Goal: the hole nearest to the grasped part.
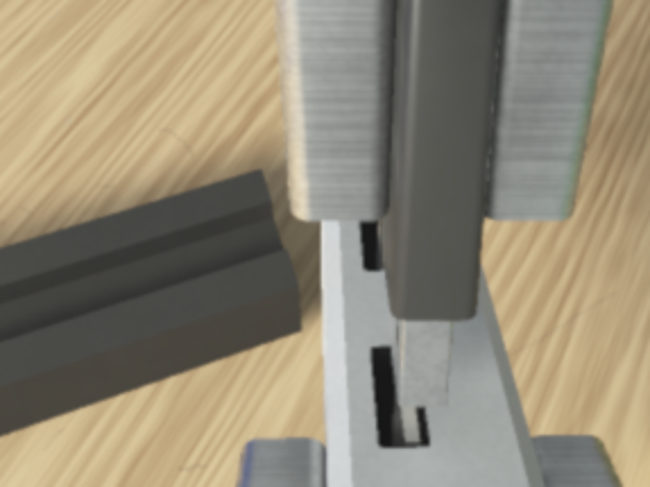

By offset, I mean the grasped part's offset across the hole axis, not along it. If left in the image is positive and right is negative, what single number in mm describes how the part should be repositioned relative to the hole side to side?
+1.5 mm
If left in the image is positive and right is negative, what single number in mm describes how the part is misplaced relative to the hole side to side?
-1.5 mm
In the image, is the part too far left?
No
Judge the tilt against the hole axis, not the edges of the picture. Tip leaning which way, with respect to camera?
Toward the camera.
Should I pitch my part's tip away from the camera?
Yes.
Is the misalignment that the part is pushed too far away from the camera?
Yes
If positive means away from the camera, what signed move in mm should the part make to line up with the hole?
-1.9 mm
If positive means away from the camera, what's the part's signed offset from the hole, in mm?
+1.9 mm
